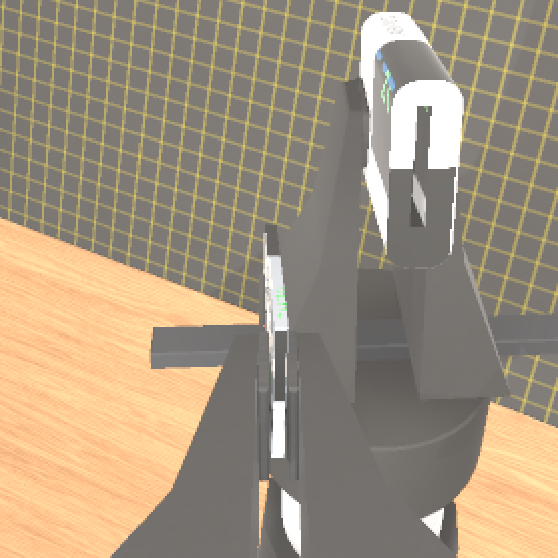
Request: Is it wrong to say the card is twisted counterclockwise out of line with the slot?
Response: Yes

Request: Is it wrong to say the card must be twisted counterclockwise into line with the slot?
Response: No

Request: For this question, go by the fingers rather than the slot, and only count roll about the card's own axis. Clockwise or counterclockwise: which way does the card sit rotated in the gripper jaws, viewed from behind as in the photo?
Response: Clockwise

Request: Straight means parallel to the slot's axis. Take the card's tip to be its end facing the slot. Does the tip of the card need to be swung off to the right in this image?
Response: Yes.

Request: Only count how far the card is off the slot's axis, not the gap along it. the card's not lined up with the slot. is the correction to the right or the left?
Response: to the right

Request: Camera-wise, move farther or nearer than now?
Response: Nearer

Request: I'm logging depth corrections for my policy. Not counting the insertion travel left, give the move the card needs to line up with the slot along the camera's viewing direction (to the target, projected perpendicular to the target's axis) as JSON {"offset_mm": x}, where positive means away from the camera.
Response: {"offset_mm": -11.8}

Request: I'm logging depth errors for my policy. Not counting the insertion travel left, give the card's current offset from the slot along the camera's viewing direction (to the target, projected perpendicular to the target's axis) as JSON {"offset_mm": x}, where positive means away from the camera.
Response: {"offset_mm": 11.8}
